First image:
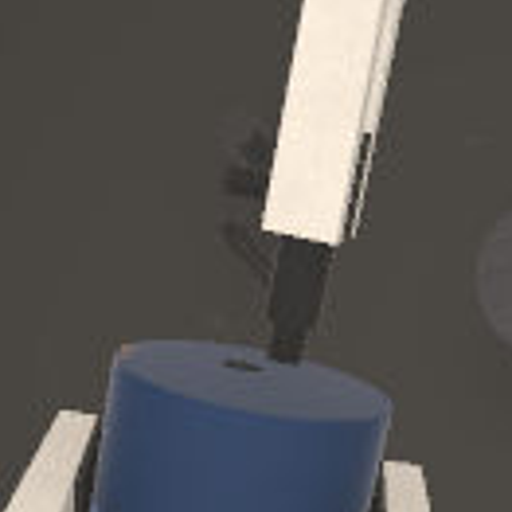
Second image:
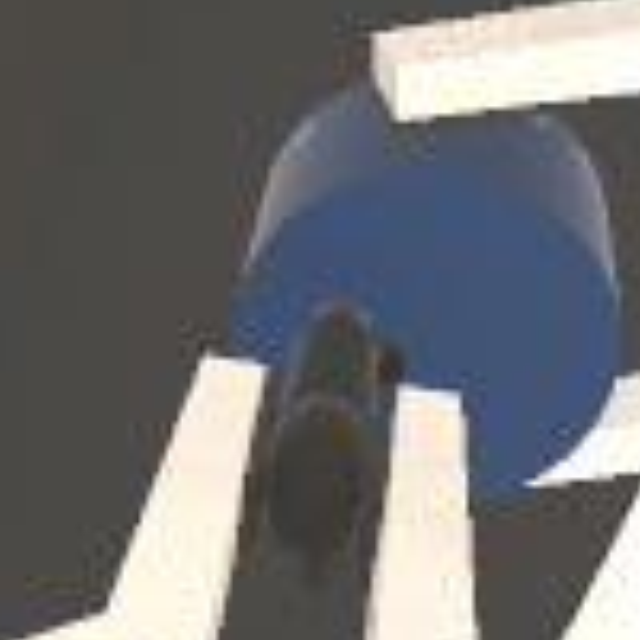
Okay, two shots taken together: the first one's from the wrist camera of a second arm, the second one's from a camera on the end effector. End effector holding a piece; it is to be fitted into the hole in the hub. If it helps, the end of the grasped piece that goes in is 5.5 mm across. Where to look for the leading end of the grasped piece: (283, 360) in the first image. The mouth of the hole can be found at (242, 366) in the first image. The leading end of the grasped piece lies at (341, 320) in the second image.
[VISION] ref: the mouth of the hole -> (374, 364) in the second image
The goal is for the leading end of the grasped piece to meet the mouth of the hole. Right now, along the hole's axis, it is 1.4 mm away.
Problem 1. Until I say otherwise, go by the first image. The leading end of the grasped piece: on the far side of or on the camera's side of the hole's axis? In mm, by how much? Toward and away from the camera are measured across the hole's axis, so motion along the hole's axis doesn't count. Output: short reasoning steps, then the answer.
The first image: tip at (283, 360), hole at (242, 366)
The second image: tip at (341, 320), hole at (374, 364)
Let g be the gap along the axis, d the offset away from the first image's camera, and s the offset to the right in the first image
s ≈ 6.0 mm
In the first image it looks 2.1 mm out along the axis: 0.98 g + 0.21 d = 2.1
In the second image it looks -3.8 mm across the axis (right is positive): -0.99 d - 0.12 s = -3.8
Solving: g = 1.5 mm, d = 3.1 mm
So: 3.1 mm to the far side
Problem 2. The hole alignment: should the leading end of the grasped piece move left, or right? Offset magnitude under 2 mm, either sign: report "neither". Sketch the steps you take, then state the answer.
Tip at (283, 360), hole at (242, 366)
Gap along the axis ≈ 1.4 mm
Pushed straight in, it lands at (282, 369)
Its miss has a component of 39.8 px right
Scale that way ≈ 6.66 px/mm
Offset = 39.8 / 6.66 = 6.0 mm
So: left
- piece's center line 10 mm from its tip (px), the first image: (296, 296)
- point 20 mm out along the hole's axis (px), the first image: (267, 234)
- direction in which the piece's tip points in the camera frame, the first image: [-0.19, 0.95, 0.26]
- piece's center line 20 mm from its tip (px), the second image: (325, 427)
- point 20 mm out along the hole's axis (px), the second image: (361, 472)
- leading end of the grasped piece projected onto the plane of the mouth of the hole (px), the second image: (342, 313)
